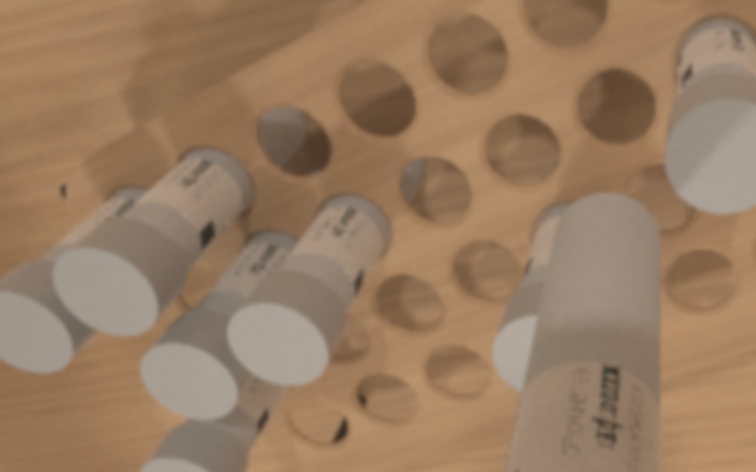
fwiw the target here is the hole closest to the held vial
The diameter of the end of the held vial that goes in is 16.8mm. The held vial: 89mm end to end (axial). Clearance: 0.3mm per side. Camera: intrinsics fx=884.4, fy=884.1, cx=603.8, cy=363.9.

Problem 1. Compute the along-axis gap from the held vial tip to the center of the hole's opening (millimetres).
64.9 mm
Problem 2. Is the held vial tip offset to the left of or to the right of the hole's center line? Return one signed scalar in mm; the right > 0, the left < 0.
2.5
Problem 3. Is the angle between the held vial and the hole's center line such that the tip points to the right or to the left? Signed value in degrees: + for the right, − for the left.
-1.5
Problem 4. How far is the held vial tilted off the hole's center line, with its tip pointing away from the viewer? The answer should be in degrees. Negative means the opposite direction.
0.0
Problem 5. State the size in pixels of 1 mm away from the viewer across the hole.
4.4
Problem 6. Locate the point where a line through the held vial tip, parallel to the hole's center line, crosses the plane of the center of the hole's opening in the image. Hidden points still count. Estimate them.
(630, 95)
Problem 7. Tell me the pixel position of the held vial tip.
(607, 238)
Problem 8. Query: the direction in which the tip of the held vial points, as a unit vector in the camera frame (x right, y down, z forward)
[0.05, -0.60, 0.80]
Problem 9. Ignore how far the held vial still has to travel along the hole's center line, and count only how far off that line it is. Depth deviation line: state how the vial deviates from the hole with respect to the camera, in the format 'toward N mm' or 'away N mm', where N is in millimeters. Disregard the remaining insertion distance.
toward 3.6 mm
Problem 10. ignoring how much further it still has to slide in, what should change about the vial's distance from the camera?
make it farther
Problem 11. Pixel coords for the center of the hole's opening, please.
(616, 109)
